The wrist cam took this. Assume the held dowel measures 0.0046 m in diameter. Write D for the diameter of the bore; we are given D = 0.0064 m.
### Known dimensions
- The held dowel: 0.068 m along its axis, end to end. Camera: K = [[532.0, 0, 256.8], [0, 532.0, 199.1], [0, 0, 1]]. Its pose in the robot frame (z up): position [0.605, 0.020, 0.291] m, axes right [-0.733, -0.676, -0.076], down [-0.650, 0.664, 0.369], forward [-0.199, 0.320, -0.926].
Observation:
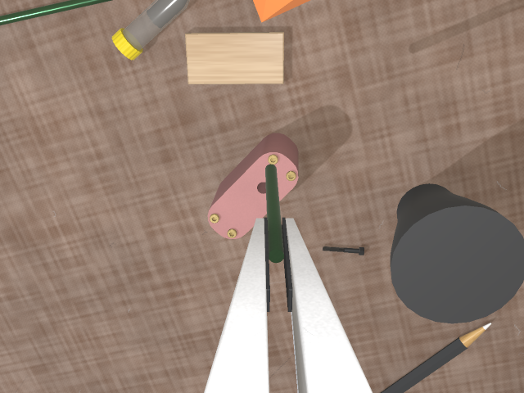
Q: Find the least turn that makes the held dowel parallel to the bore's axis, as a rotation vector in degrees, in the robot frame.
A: [0, 6, 0]
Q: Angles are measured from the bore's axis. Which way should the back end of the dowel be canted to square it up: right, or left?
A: It should be canted left.
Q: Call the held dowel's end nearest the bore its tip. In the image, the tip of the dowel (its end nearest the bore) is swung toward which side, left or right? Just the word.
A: left
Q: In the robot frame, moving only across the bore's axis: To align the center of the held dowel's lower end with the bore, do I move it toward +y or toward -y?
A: +y
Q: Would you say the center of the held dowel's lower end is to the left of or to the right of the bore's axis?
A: Right
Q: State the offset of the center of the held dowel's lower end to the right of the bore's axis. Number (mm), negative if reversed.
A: 1.9
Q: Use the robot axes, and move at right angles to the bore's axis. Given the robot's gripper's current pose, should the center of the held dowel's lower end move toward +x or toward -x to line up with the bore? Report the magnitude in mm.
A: 13.1 mm -x
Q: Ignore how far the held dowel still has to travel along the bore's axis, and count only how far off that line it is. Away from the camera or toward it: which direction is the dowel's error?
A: Toward the camera.
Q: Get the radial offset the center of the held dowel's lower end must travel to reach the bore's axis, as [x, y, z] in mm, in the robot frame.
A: [-13.1, 23.1, 0.0]
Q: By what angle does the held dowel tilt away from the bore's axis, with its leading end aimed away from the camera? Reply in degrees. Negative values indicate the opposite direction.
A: -3
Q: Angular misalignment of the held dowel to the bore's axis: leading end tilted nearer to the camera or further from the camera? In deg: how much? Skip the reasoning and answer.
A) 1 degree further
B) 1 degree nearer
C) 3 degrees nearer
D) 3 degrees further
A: C
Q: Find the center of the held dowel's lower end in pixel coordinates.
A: [270, 169]
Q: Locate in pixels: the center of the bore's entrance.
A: [263, 187]
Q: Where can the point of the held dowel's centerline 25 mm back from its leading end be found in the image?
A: [272, 195]
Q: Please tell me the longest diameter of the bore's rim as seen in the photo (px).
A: 13
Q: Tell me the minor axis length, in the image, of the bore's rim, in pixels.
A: 12
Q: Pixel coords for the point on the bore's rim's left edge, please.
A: [257, 186]
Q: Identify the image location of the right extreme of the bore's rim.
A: [269, 189]
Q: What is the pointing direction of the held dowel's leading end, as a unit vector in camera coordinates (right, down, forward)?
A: [0.00, -0.43, 0.90]
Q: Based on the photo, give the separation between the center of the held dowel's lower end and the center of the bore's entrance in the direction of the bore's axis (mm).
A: 47.4
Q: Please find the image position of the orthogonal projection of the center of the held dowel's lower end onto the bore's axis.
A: [256, 226]
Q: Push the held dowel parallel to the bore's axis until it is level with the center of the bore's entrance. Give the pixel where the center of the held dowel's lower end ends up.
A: [275, 138]
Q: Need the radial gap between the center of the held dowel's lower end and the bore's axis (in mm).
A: 26.5
